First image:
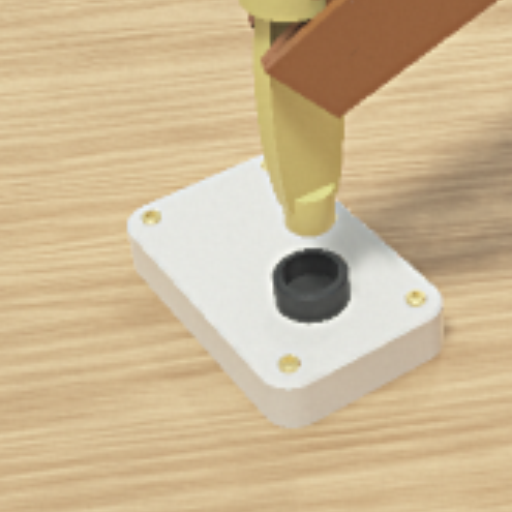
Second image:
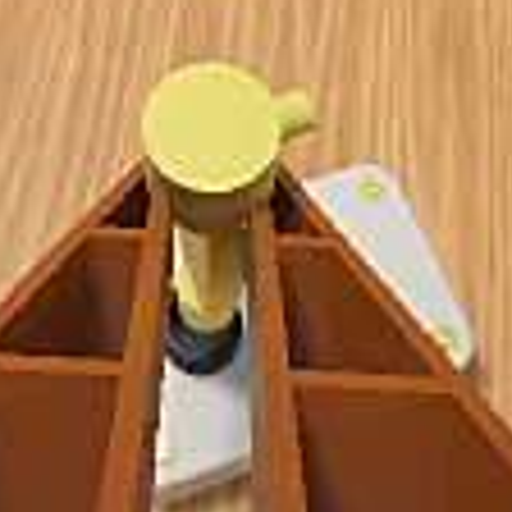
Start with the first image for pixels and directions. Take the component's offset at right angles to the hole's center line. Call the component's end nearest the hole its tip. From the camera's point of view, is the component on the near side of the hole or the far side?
The far side.

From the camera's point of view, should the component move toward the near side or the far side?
Toward the near side.
